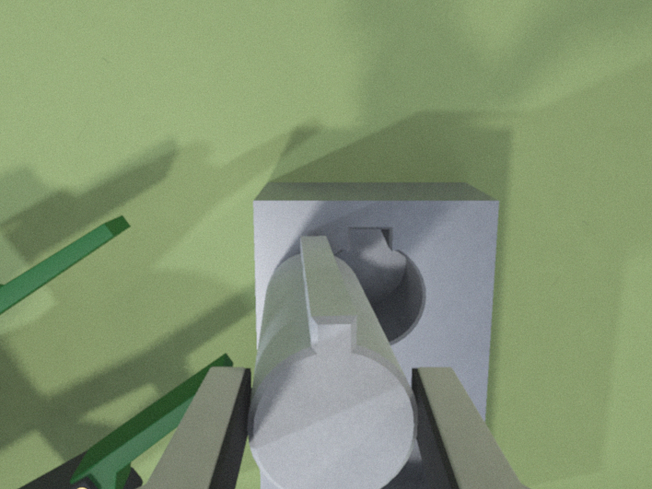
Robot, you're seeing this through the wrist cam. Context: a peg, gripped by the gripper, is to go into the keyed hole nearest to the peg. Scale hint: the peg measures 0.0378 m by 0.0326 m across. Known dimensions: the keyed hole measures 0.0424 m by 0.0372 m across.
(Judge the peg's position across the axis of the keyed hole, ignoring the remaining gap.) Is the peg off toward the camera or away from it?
toward

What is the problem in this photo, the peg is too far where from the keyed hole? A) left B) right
A

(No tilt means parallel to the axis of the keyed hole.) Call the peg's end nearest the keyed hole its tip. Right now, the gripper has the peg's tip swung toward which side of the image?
Left

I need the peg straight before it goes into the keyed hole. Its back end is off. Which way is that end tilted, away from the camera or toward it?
Toward the camera.

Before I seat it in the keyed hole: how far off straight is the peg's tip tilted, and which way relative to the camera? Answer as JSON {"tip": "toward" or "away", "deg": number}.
{"tip": "away", "deg": 3}

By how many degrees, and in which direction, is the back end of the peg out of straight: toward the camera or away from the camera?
3°, toward the camera
